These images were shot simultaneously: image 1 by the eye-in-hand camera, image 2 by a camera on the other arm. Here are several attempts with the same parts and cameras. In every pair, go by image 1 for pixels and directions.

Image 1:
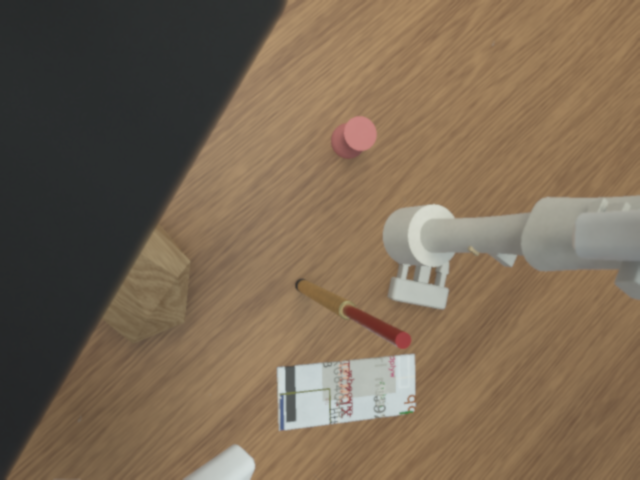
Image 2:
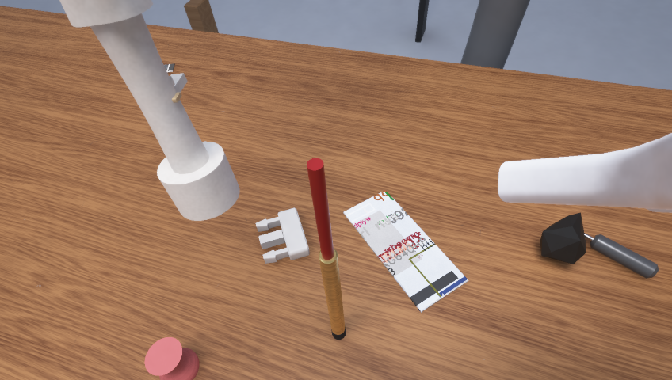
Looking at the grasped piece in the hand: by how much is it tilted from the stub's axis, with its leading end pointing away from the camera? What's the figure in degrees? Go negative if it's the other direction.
-8

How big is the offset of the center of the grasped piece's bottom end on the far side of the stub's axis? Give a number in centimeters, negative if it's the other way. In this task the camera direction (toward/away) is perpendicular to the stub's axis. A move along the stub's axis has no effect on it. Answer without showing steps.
-1.17
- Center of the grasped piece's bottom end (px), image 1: (406, 236)

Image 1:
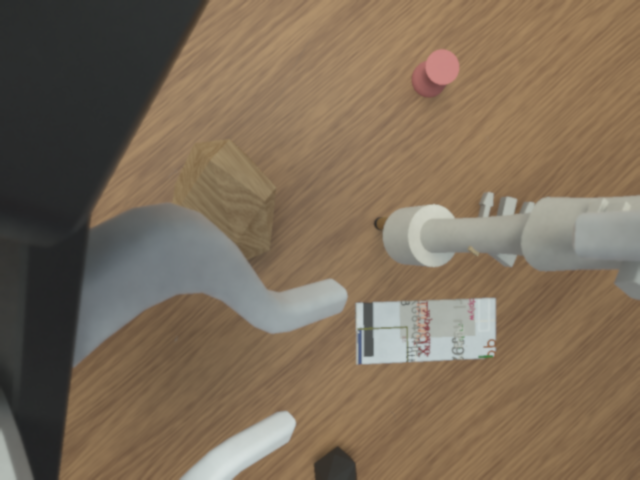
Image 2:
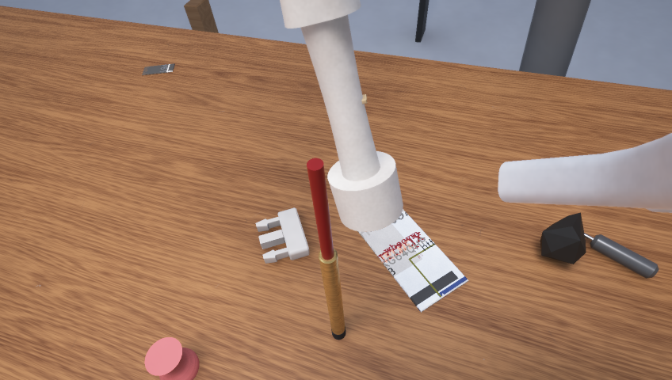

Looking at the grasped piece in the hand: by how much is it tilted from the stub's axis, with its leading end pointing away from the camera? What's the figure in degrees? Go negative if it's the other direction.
-18

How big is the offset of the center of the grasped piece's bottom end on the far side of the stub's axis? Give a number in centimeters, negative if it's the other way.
-2.76
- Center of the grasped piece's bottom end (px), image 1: (406, 236)

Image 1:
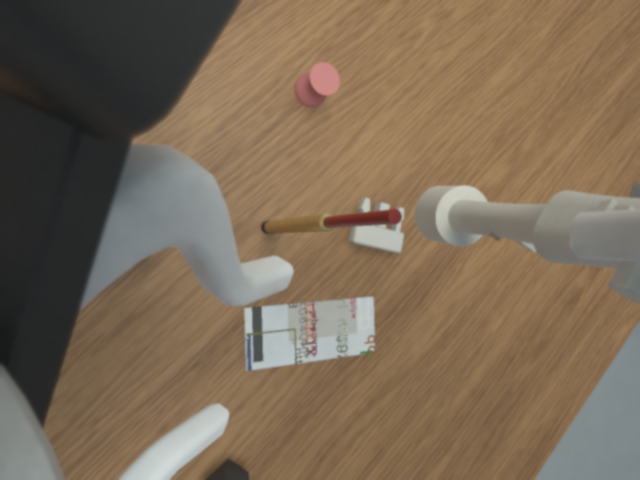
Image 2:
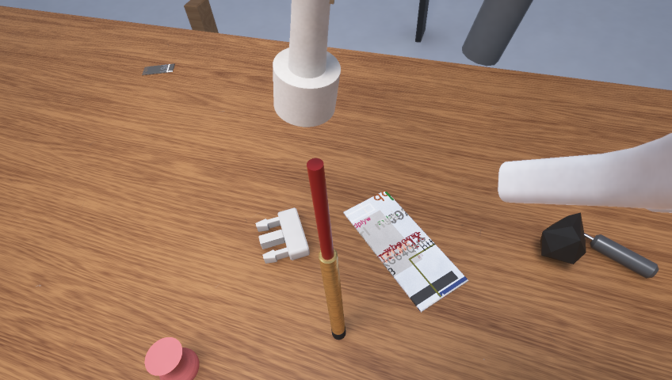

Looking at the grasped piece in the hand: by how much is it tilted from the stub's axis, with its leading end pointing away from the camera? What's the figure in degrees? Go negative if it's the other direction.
9

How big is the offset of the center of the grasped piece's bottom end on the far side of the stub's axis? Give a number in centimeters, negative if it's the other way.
0.18
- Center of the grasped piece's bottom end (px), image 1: (439, 213)
